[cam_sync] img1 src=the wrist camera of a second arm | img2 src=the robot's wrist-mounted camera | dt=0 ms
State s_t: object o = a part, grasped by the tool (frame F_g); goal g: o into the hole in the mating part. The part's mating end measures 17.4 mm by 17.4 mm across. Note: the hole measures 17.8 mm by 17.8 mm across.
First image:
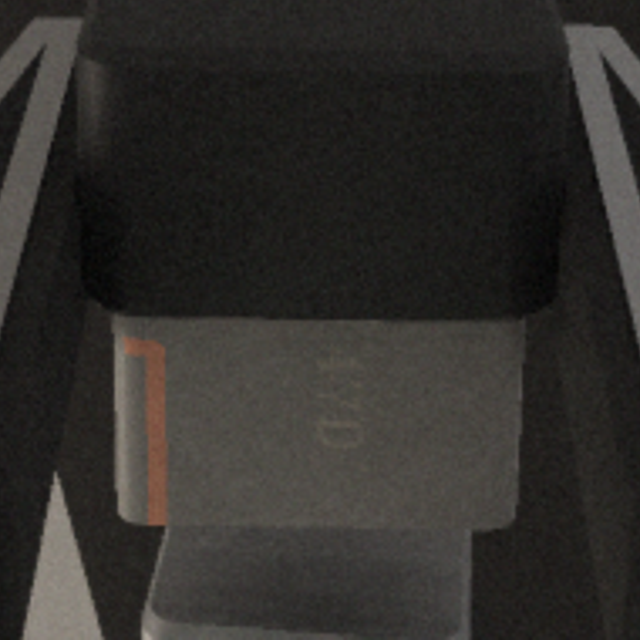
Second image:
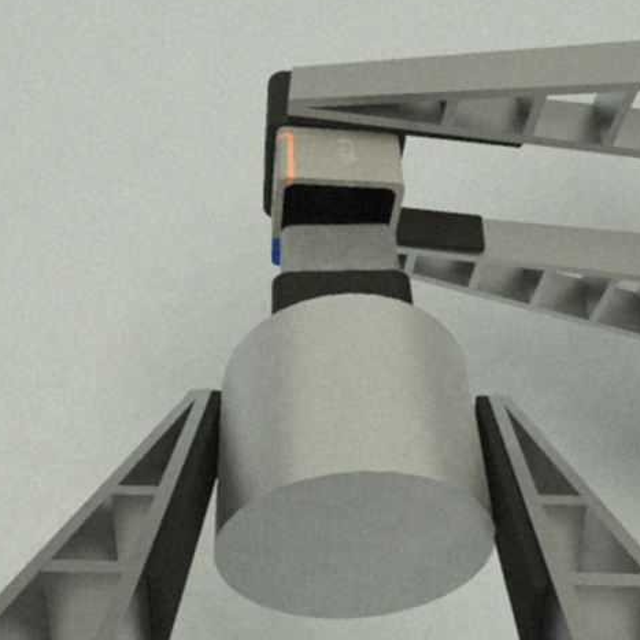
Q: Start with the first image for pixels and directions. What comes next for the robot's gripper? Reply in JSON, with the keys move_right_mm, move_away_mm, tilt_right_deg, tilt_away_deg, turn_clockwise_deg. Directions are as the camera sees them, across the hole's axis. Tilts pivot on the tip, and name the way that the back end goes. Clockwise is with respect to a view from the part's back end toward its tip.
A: {"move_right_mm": 0.0, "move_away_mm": -0.2, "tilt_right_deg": 0, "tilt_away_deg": 0, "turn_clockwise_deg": 5}
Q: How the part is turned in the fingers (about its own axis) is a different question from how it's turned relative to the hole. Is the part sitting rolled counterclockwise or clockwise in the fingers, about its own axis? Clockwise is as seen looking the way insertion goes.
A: clockwise
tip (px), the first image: [316, 534]
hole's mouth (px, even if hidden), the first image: [317, 413]
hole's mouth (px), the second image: [335, 226]
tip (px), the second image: [336, 262]
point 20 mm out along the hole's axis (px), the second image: [341, 321]
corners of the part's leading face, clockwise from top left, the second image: [282, 225], [392, 223], [384, 294], [285, 296]
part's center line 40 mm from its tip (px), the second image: [350, 493]
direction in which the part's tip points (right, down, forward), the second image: [-0.04, -0.78, 0.62]
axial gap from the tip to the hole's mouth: 7.9 mm
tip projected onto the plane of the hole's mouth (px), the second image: [334, 226]
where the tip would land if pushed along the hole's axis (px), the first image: [318, 411]
